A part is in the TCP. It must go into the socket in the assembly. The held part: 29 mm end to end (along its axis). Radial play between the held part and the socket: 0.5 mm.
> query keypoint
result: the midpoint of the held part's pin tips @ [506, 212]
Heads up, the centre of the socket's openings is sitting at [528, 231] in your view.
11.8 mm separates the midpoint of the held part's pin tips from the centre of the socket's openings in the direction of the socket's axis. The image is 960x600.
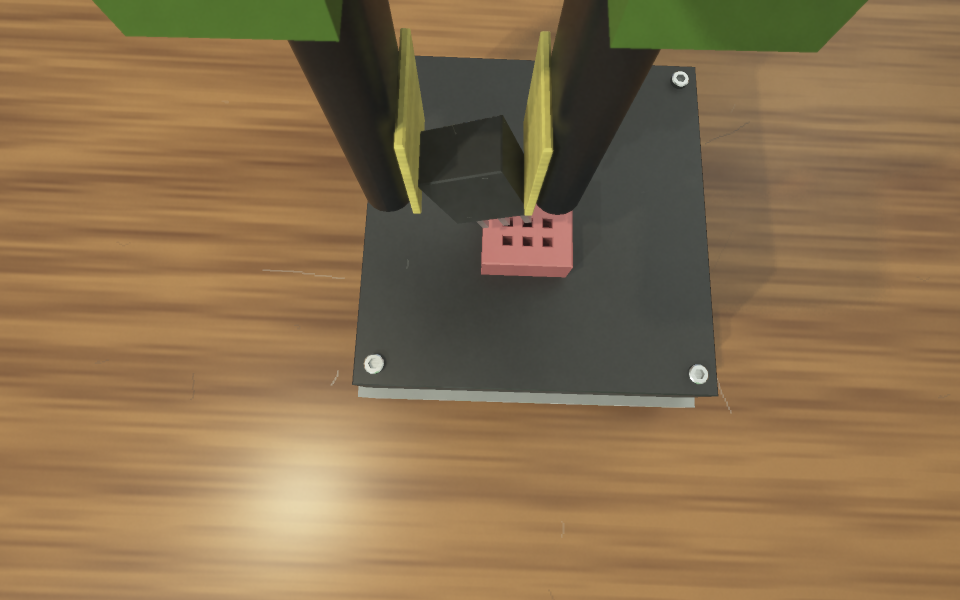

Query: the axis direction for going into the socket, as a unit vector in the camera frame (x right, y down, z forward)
[-0.02, 0.21, 0.98]
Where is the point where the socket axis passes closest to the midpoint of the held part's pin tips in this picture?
[533, 213]
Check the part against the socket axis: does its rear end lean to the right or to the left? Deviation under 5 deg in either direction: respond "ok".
left
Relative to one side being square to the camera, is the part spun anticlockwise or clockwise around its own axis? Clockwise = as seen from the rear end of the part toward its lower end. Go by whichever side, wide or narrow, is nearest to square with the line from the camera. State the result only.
clockwise
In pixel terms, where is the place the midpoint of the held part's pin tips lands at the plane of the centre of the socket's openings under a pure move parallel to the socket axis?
[503, 229]
